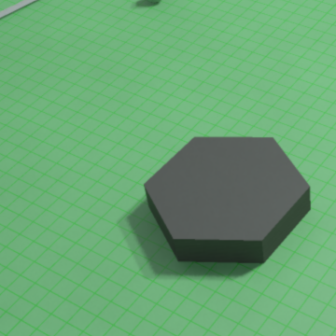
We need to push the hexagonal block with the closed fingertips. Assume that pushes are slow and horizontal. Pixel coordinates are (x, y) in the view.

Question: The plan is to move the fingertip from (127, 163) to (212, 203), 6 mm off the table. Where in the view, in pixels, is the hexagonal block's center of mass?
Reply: (227, 196)

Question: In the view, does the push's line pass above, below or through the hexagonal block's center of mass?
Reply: Below it

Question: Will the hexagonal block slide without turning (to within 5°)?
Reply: No
